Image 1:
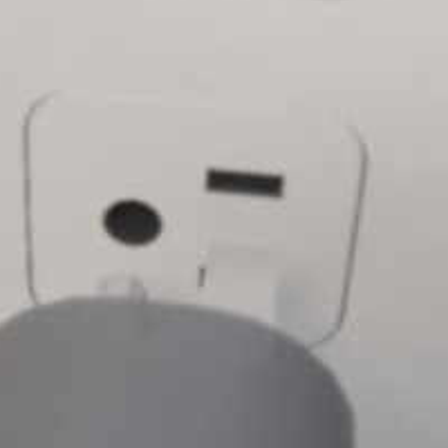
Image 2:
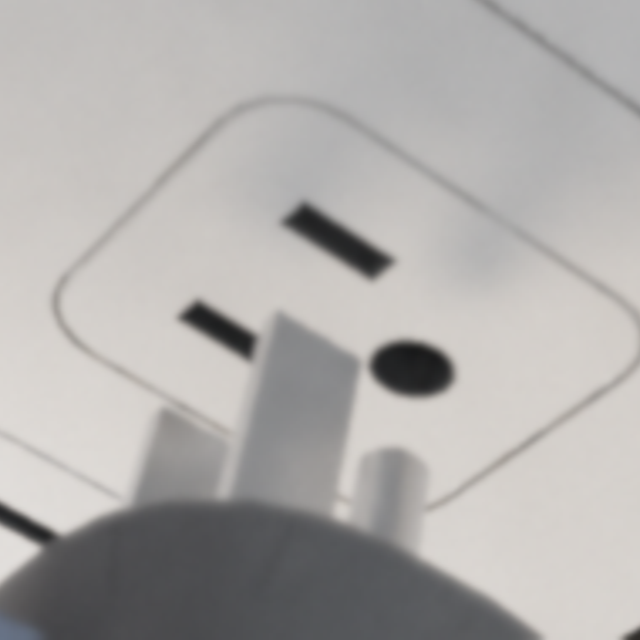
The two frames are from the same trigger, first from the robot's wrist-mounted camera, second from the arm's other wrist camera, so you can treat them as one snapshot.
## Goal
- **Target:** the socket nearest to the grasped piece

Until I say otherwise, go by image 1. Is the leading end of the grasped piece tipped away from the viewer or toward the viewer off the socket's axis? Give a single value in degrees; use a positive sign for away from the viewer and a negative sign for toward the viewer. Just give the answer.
1
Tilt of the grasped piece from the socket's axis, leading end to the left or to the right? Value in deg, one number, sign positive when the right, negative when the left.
1
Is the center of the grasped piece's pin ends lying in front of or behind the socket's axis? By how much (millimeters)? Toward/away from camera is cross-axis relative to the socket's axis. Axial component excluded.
Behind, 0.6 mm
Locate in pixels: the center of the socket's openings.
[190, 228]
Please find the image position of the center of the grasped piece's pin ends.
[184, 295]
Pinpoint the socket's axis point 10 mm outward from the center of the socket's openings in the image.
[176, 305]
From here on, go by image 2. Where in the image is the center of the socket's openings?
[344, 327]
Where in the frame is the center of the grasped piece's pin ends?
[321, 421]
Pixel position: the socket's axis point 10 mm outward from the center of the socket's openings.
[316, 458]
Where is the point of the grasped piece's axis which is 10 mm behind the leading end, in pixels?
[288, 576]
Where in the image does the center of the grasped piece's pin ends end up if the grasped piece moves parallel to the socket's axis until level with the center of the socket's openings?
[343, 319]
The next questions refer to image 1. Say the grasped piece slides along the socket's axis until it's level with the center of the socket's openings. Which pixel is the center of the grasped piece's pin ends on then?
[195, 234]
